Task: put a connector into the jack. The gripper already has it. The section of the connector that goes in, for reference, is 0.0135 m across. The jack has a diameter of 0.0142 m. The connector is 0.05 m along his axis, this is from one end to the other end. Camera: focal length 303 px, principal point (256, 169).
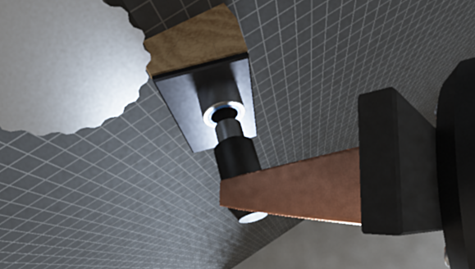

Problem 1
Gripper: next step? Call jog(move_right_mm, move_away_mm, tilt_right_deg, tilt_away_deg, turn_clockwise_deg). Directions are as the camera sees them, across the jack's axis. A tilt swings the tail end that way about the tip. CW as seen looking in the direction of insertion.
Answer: jog(-0.1, -0.2, 0, 0, 0)
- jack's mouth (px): (224, 115)
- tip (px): (226, 123)
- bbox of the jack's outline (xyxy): [210, 106, 238, 123]
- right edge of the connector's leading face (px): (235, 120)
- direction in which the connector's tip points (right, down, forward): [-0.27, -0.88, 0.39]
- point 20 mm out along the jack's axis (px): (234, 149)
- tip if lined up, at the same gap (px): (226, 123)
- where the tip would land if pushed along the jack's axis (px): (224, 115)
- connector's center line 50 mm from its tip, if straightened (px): (253, 217)
